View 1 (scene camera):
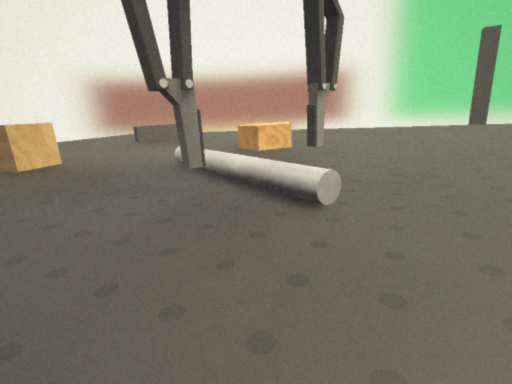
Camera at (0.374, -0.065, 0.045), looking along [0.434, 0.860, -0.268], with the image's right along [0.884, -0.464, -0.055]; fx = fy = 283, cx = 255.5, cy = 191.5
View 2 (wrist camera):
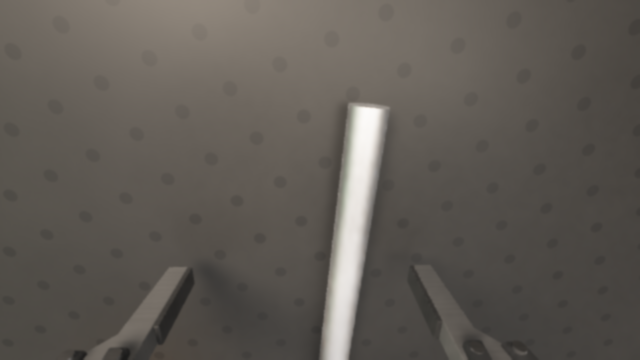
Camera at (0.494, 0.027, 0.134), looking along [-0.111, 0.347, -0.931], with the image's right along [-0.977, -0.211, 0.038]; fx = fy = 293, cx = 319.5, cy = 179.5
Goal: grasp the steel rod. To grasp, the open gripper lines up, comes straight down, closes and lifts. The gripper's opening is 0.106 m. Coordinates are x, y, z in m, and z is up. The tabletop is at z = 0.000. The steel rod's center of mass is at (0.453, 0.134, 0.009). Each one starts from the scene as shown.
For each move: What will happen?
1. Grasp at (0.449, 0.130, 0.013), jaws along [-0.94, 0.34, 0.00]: It slips out of the fingers as they lift.
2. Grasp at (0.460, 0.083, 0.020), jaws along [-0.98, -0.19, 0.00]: The fingers miss it, and close on air.
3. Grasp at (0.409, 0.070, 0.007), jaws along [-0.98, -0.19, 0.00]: A finger hits the steel rod on the way in.
